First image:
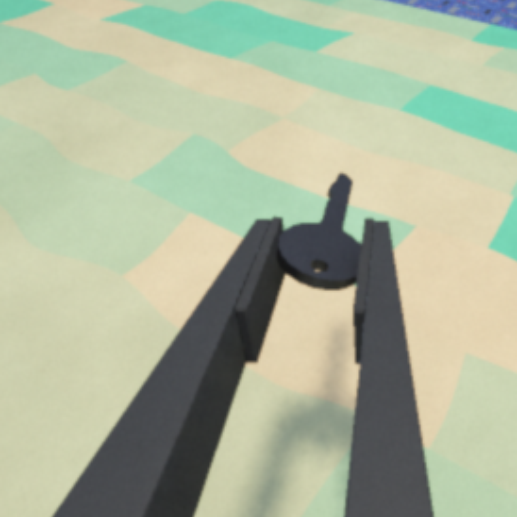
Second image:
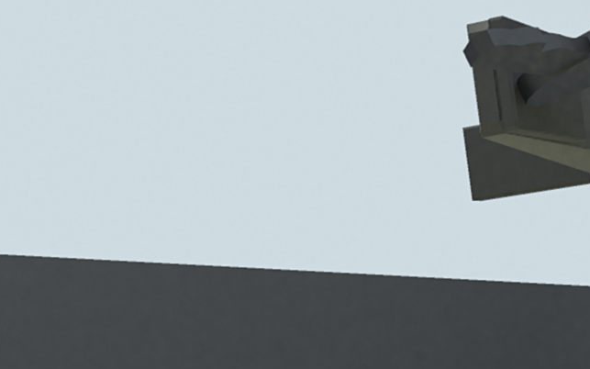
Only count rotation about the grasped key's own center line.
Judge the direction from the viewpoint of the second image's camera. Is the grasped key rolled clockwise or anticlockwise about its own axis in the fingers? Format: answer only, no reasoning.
anticlockwise

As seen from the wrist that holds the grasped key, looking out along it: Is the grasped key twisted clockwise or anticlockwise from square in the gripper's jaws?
clockwise

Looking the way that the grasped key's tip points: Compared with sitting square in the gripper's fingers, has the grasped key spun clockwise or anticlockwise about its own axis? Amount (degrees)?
clockwise, 19°
